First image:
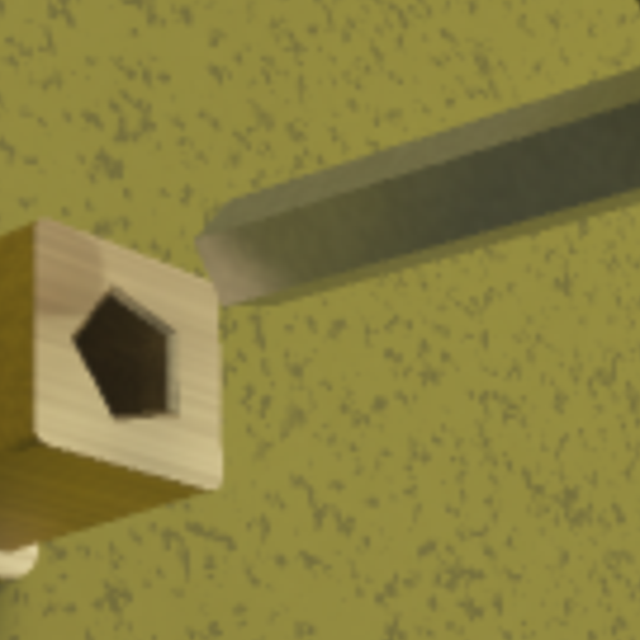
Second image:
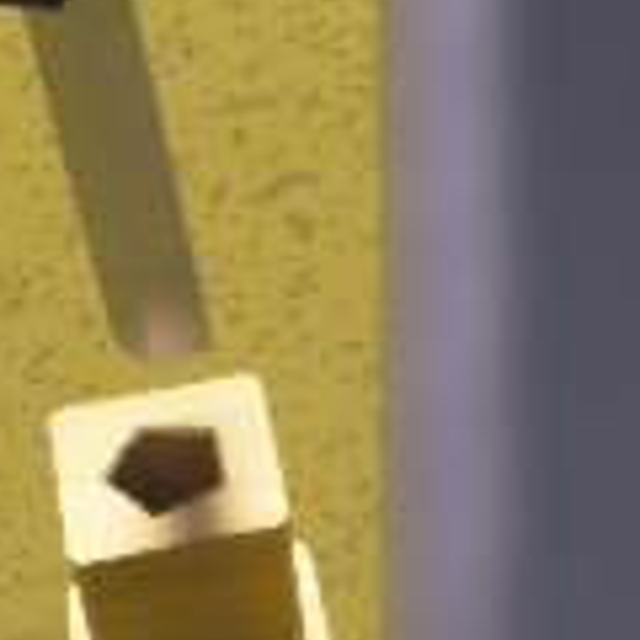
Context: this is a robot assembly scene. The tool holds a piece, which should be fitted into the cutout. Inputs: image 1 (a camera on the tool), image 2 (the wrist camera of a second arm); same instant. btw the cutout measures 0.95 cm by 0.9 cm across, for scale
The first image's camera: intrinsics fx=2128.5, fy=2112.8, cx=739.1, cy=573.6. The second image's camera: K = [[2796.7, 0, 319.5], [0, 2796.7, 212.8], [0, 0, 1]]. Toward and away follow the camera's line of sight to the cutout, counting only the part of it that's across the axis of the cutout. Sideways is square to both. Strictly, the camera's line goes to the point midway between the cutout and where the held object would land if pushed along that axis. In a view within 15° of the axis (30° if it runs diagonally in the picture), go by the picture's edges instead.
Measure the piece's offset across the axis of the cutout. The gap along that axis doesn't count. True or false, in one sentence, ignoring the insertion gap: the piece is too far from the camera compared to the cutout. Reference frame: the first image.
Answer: True, it is too far from the camera.

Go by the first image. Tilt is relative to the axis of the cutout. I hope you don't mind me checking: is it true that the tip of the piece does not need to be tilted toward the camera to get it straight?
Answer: No

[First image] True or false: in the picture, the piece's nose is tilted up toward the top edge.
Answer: True

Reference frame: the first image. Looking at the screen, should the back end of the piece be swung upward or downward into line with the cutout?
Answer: upward

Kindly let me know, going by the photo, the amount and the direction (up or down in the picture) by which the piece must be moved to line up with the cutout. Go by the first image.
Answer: Down, 3.9 mm

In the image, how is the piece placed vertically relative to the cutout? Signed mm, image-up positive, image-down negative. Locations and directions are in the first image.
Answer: +3.9 mm

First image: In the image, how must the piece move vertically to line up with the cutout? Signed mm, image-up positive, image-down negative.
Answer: -3.9 mm
